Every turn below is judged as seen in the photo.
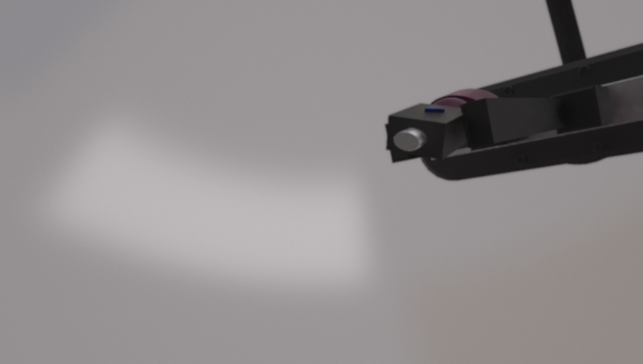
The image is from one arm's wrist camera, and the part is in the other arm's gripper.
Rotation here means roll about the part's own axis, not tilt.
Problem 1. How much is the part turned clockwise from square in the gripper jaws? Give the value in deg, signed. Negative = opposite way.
21.2
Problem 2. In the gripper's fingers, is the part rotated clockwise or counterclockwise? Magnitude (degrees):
21.2° clockwise
